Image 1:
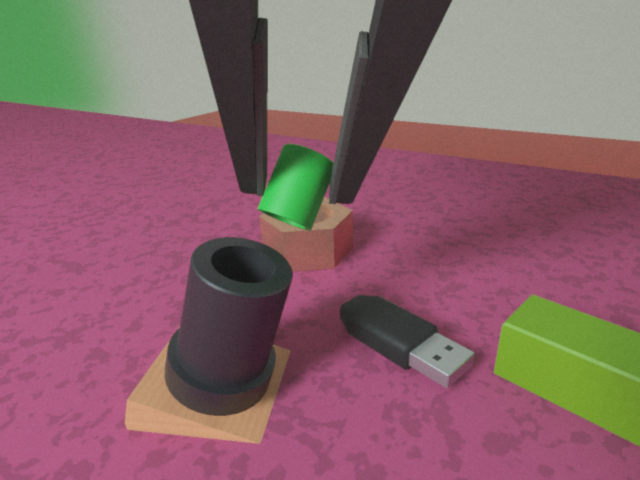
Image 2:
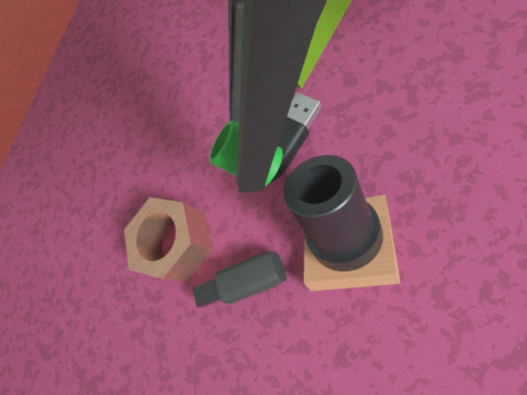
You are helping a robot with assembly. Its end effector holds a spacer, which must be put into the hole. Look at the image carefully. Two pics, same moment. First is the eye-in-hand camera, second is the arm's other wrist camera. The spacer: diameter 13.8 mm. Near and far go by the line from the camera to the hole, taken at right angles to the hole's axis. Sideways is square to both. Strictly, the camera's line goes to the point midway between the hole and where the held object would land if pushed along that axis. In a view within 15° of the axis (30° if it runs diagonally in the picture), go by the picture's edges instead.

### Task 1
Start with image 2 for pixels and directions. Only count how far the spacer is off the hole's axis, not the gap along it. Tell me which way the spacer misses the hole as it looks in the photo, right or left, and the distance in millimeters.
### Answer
Left, 10.2 millimeters
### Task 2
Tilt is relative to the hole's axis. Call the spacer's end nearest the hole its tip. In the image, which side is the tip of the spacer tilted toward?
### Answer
Right
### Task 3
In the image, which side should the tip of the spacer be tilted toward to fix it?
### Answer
Left
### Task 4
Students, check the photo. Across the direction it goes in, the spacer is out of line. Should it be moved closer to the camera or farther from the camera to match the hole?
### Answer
Closer
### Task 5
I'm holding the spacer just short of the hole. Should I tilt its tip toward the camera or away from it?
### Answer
Away from the camera.
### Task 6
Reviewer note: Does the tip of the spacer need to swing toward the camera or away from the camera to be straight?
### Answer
The tip needs to swing 18.0° away from the camera.
